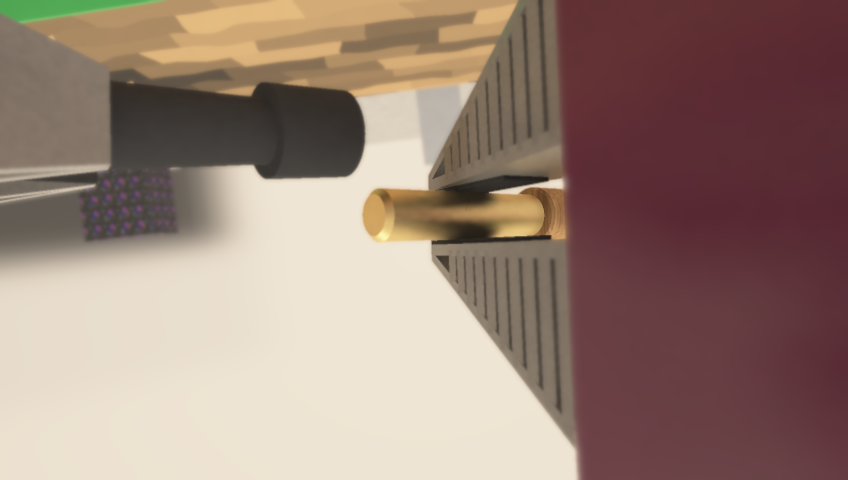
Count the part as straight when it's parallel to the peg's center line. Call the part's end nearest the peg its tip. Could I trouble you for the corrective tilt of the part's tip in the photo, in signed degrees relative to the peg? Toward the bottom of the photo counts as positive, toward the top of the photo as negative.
+4°

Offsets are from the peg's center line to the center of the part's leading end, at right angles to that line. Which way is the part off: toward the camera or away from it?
Away from the camera, 2.8 mm.

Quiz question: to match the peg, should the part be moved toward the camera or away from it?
Toward it

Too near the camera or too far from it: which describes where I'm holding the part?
Too far from it.

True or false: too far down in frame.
False
